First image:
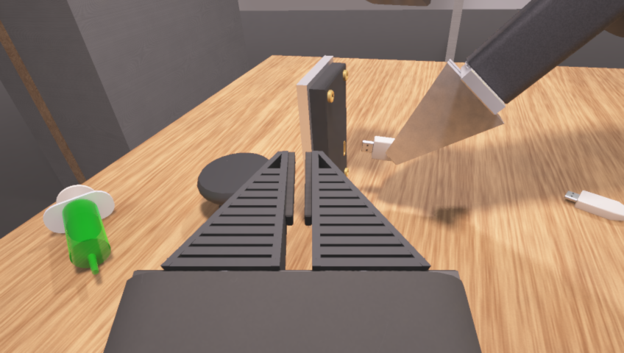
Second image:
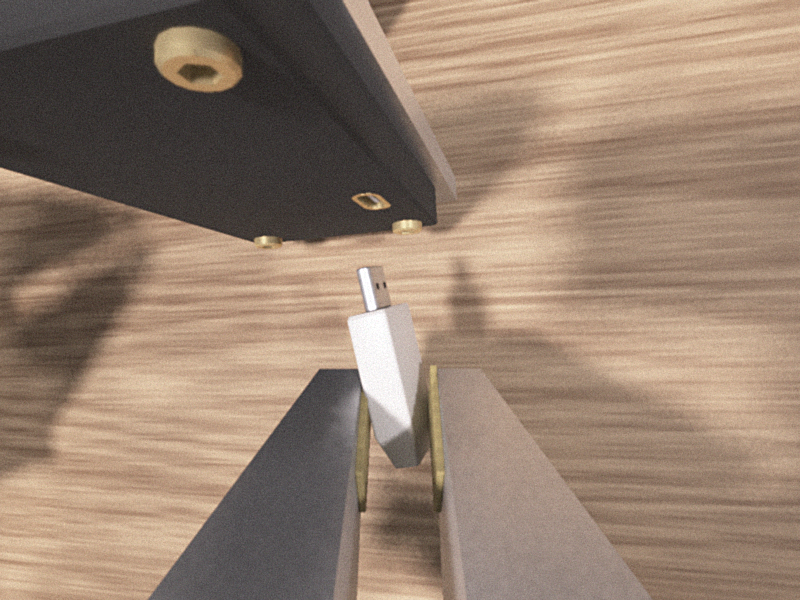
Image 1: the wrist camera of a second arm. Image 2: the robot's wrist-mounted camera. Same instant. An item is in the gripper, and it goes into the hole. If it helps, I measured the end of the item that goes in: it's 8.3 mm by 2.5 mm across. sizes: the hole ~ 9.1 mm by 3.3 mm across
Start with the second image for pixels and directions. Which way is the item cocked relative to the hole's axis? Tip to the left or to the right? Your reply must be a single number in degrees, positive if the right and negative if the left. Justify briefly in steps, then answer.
Tip at (369, 267)
30 mm back along its center line: (410, 445)
If it were straight, that would be at (379, 453)
The difference has a component of 31.8 px to the right
At about 6.17 px/mm, that's 31.8 / 6.17 = 5.2 mm
Its back end leans asin(5.2 / 30) = 10° that way, so its tip points to the left
=> -10
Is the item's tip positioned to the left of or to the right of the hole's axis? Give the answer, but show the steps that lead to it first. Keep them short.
Tip at (369, 267), hole at (371, 201)
Gap along the axis ≈ 11.6 mm
Pushed straight in, it lands at (365, 197)
Its miss has a component of 5.8 px to the left
Scale that way ≈ 5.96 px/mm
Offset = 5.8 / 5.96 = 1.0 mm
=> left
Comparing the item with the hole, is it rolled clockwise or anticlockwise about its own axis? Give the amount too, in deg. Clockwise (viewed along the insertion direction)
anticlockwise, 3°
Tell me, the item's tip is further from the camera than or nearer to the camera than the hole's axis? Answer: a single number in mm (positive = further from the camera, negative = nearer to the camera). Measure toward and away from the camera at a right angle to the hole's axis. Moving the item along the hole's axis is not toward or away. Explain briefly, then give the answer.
The second image: tip at (369, 267), hole at (371, 201)
The first image: tip at (362, 146), hole at (344, 148)
Let g be the gap along the axis, d the offset away from the second image's camera, and s the offset to the right in the second image
s ≈ -1.0 mm
In the second image it looks 10.5 mm out along the axis: 0.97 g + 0.26 d = 10.5
In the first image it looks -2.7 mm across the axis (down is positive): 0.97 d - 0.24 s = -2.7
Solving: g = 11.6 mm, d = -3.0 mm
=> -3.0
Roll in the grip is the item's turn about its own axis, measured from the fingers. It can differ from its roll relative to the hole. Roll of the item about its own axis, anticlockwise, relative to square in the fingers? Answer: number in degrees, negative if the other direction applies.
17
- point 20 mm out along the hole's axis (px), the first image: (374, 151)
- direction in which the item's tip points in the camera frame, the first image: [-0.98, -0.14, 0.11]
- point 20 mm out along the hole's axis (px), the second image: (378, 318)
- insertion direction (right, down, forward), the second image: [-0.06, -1.00, 0.06]
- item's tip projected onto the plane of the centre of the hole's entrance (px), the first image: (344, 144)
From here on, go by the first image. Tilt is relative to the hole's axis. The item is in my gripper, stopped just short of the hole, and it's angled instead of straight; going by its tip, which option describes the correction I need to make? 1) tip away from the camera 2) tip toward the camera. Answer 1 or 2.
1
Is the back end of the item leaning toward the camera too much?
No
